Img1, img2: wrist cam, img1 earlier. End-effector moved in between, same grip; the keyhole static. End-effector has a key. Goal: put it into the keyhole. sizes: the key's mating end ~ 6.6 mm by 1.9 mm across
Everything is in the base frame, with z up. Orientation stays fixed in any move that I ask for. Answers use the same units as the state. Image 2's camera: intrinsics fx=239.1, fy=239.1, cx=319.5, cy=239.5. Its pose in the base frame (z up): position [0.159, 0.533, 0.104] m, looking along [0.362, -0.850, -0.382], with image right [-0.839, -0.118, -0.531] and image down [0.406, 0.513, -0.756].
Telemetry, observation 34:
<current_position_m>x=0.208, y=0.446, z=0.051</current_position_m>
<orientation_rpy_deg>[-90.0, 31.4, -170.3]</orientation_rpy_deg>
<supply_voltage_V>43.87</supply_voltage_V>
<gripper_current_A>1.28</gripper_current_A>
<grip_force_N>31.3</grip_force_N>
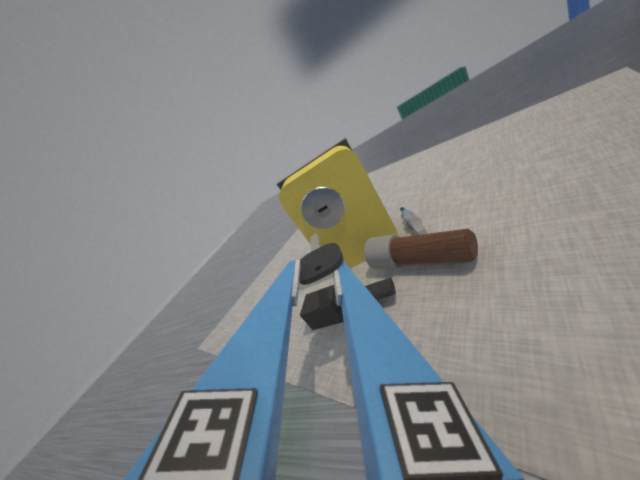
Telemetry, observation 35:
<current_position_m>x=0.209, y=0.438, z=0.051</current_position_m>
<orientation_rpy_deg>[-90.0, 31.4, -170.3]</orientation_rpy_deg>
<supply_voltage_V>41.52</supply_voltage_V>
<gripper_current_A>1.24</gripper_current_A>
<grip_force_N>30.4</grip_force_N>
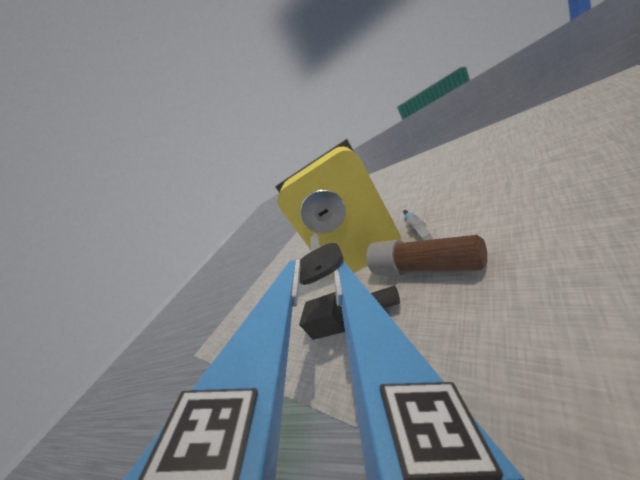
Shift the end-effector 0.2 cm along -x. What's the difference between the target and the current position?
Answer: x=-0.002, y=0.000, z=0.000

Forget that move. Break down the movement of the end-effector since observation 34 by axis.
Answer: x=0.001, y=-0.008, z=0.000
